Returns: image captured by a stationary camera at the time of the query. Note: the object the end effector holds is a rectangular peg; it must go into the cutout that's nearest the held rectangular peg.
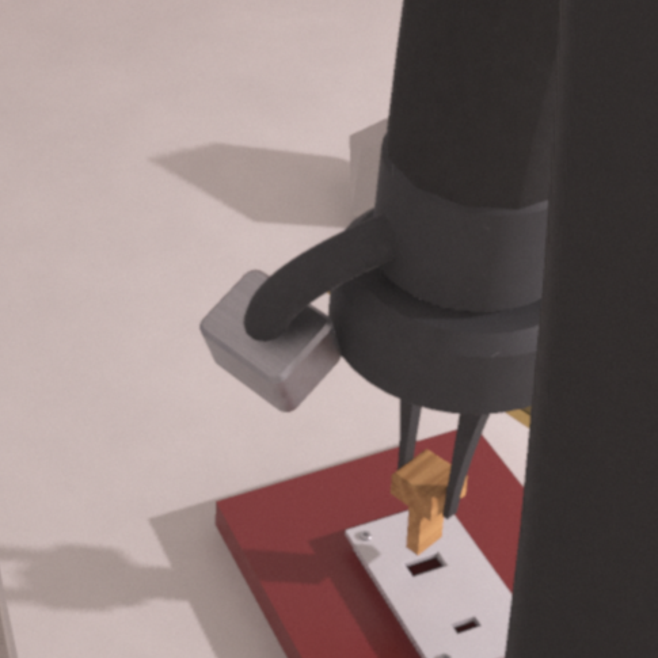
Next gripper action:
Swing the rectangular peg's tail end 3° right, pivoting on its leading end. Twist it 19° clockwise, as seen from its tail end. Move the rectangular peg 2 mm right. Then push it straight in.
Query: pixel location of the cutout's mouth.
(425, 564)
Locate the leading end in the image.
(423, 542)
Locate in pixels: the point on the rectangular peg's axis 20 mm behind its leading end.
(427, 504)
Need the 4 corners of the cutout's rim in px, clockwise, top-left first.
(403, 562), (437, 552), (446, 565), (412, 576)
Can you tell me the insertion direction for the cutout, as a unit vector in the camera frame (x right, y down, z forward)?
[0.02, 0.78, 0.62]
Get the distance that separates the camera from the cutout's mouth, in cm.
54.0 cm
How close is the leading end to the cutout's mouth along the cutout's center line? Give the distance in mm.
11 mm
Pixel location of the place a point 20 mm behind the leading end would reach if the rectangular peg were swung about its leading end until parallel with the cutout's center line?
(430, 505)
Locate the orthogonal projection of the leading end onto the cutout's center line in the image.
(428, 543)
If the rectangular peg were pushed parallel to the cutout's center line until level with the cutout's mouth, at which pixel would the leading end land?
(420, 562)
